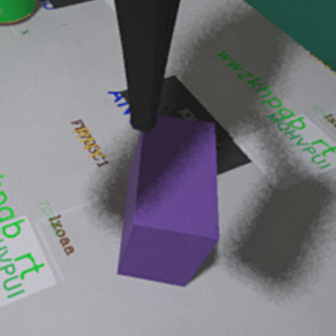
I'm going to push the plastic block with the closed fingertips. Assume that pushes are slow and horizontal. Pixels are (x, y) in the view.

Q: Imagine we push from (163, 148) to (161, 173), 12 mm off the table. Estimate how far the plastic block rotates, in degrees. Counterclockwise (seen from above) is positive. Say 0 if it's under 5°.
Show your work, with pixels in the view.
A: In the view, it goes mostly down.
The center of mass is at (164, 200). Projected to the push's height, it's at (158, 215).
The push's line passes through the center of mass.
Pushing down, through the center of mass, slides it with almost no turn.
Answer: 0
